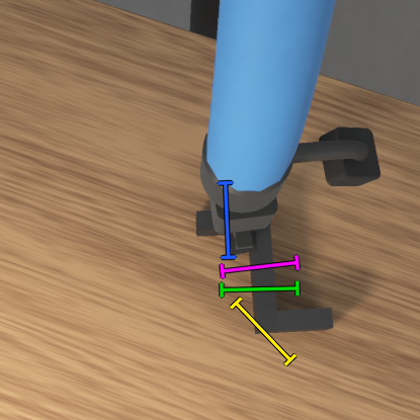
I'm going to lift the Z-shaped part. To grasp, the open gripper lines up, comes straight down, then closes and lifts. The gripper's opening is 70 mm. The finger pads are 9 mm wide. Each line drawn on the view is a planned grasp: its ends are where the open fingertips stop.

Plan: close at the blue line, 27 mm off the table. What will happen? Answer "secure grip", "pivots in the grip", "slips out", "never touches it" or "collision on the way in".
secure grip
